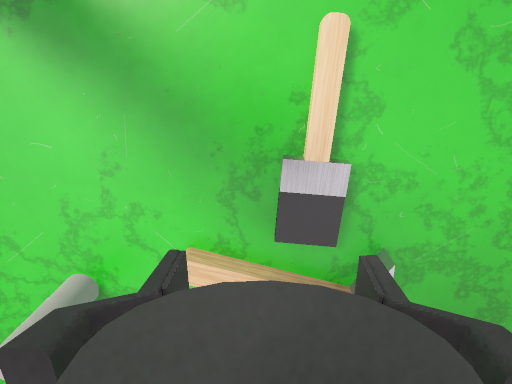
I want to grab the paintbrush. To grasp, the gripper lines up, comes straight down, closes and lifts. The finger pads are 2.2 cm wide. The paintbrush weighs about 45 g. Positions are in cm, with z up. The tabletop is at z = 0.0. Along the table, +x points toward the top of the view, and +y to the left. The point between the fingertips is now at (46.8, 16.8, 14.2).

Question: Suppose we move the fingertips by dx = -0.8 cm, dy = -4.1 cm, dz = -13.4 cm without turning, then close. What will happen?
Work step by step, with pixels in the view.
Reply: Open fingertips: (285, 182) and (365, 184)
Their height above the table: 0.8 cm
Way in: a finger hits the paintbrush at (284, 191).
Answer: A finger hits the paintbrush on the way in.
